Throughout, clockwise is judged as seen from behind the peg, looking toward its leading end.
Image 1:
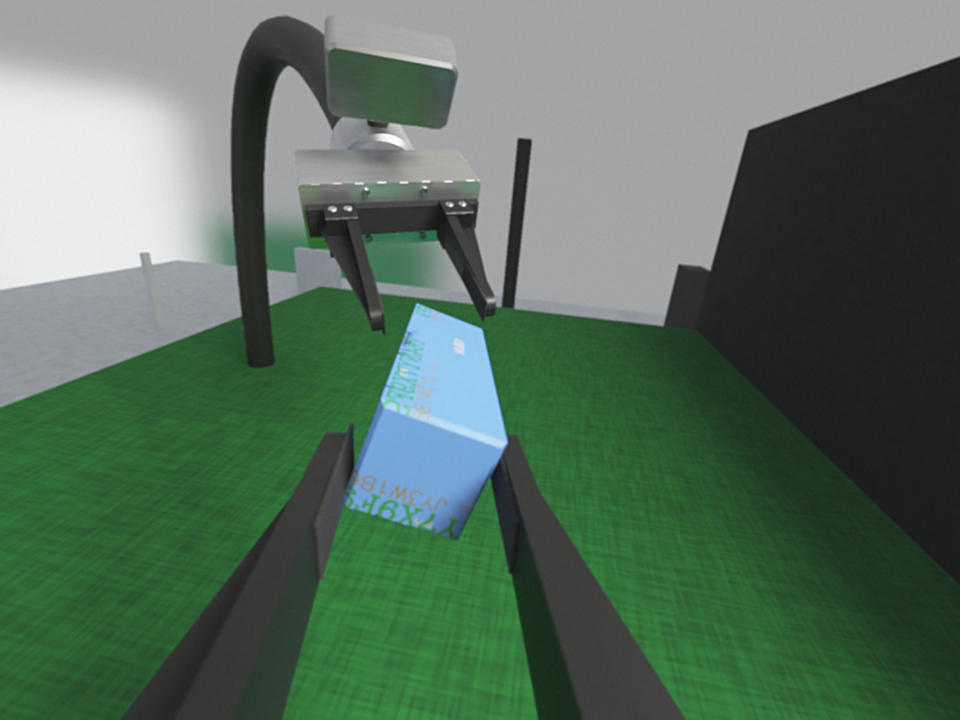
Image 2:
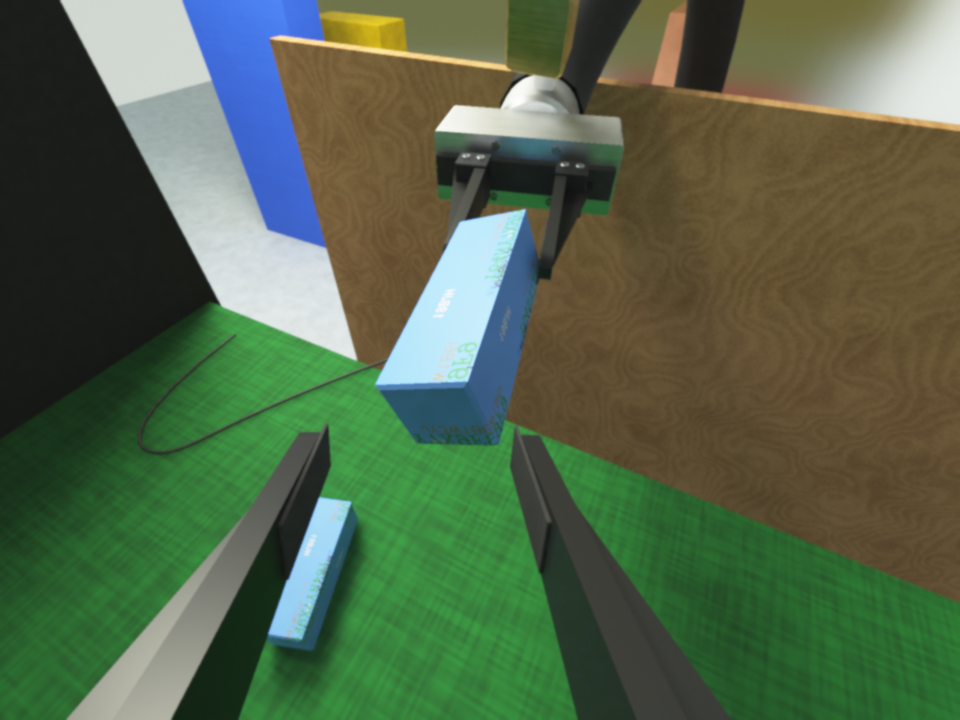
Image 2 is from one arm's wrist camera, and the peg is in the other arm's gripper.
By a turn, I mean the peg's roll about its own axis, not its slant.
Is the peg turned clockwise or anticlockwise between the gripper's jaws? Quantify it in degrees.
clockwise, 19°
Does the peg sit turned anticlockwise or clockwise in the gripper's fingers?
clockwise
